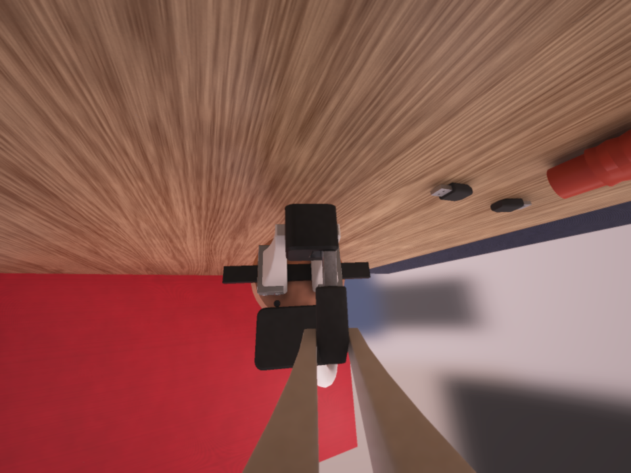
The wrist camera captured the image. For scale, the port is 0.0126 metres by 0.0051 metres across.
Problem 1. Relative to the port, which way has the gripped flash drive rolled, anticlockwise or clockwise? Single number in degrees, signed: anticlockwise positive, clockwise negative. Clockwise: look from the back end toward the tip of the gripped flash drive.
+7

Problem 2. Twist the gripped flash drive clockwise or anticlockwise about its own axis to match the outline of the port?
clockwise

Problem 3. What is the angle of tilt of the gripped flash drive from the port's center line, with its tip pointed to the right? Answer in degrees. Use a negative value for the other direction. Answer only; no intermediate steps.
+1

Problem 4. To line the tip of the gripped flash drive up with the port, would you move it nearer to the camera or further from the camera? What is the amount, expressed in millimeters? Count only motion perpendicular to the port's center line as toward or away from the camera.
further, 0.9 mm

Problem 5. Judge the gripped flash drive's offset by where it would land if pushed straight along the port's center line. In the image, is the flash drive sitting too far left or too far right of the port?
Right

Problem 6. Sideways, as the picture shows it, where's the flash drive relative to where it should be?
Too far right

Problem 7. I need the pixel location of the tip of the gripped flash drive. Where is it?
x=328, y=254

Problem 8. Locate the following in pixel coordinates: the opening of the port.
x=317, y=254

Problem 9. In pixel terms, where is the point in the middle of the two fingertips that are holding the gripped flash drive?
x=331, y=335

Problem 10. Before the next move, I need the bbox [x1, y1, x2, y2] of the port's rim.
[309, 250, 327, 257]

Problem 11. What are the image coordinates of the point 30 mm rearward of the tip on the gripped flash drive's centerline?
x=331, y=342

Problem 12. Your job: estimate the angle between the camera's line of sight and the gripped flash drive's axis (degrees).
79°

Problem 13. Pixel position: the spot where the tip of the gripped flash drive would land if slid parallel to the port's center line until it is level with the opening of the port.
x=328, y=253

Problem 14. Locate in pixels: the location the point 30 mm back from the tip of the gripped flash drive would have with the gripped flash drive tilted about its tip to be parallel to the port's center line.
x=333, y=342
